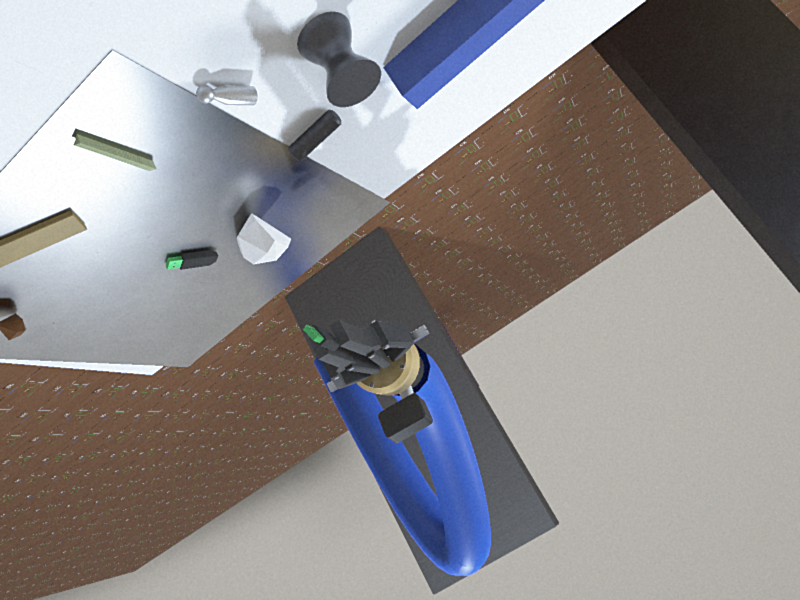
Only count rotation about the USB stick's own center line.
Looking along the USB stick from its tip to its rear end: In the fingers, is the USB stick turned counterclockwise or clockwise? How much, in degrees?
Counterclockwise, 16 degrees
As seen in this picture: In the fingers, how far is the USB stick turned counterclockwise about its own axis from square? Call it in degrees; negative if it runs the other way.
+16
